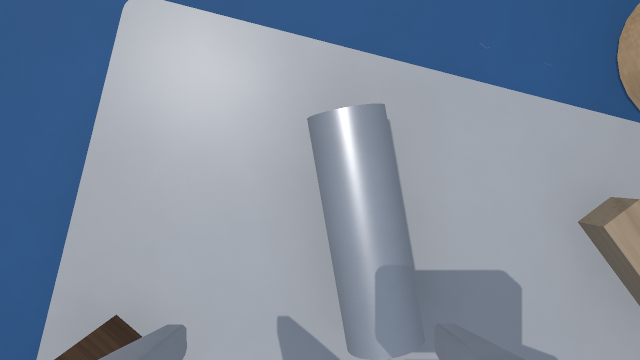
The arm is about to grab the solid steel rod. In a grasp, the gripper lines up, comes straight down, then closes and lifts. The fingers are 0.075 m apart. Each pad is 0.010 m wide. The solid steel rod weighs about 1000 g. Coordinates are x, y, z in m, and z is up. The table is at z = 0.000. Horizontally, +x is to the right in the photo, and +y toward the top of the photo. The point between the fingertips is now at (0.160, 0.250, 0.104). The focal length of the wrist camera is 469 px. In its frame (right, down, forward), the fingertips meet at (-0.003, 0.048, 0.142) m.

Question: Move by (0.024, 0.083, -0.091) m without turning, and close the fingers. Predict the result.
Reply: It slips out as the fingers close.
